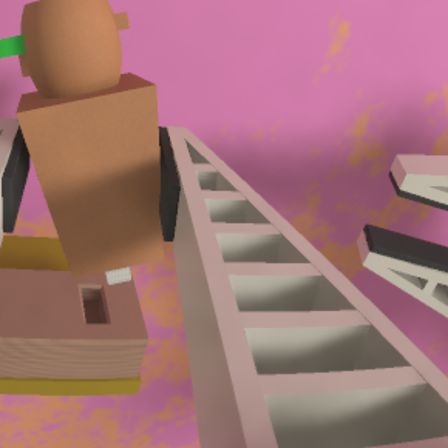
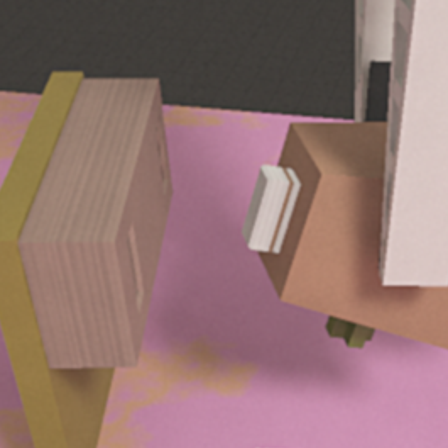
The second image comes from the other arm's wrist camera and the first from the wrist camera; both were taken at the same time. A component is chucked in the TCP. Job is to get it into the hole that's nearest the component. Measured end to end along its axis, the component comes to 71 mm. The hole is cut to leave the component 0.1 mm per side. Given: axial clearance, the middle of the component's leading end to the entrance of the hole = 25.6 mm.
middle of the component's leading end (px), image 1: [116, 271]
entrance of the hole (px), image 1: [94, 303]
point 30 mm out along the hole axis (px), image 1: [109, 225]
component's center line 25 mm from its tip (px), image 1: [98, 181]
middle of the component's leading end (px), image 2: [254, 207]
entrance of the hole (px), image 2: [135, 268]
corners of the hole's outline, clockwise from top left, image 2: [132, 226], [142, 291], [139, 308], [128, 243]
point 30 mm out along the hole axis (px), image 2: [280, 266]
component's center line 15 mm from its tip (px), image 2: [322, 217]
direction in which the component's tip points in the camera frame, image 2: [-0.90, -0.03, -0.44]
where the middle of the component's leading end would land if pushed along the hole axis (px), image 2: [125, 208]
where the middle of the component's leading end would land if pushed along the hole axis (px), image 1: [101, 337]
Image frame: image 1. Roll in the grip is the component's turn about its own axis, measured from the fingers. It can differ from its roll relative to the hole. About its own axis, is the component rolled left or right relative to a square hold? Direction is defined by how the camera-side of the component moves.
right
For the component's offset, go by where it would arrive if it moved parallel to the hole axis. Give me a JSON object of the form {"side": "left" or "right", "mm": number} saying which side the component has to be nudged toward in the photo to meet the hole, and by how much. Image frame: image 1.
{"side": "left", "mm": 4.3}
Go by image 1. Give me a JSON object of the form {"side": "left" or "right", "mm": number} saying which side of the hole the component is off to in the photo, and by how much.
{"side": "right", "mm": 4.3}
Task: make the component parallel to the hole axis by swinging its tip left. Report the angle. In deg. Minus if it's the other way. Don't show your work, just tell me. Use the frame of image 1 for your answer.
21.2
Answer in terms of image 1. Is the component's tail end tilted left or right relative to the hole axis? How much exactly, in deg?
21.2 degrees left
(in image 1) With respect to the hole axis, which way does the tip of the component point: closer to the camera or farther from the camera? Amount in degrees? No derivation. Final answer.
14.7 degrees closer
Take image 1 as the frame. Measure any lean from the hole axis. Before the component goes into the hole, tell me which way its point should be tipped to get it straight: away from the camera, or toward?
Away
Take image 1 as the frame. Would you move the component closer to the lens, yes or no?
No
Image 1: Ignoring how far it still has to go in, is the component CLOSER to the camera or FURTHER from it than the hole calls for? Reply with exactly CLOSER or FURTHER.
CLOSER
